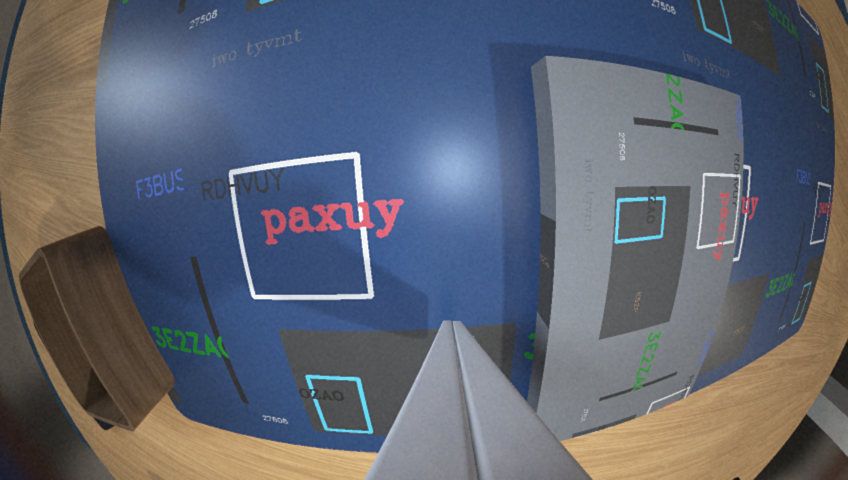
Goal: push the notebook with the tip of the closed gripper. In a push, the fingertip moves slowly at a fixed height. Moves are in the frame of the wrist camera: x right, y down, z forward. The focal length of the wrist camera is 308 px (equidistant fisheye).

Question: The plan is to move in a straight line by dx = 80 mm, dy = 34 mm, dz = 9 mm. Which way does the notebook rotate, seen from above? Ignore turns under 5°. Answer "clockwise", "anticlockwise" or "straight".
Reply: anticlockwise
